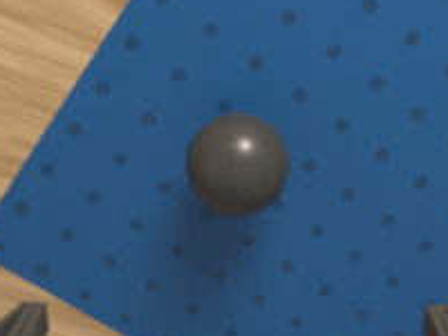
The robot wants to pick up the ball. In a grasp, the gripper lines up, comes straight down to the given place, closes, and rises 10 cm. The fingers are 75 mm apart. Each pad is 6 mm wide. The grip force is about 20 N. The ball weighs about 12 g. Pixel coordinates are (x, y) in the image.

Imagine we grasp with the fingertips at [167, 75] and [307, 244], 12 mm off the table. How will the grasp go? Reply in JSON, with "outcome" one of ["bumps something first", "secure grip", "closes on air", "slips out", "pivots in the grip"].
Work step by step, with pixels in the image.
Way in: clear.
The fingers overlap it by 21 mm from their tips.
Width at the pads: 33 mm
Once gripped, the pads press on it head-on.
Weight: about 12 g
Center of mass: [237, 164], 0 mm horizontally from the middle of where it's gripped
The pads can hold that.
Answer: {"outcome": "secure grip"}
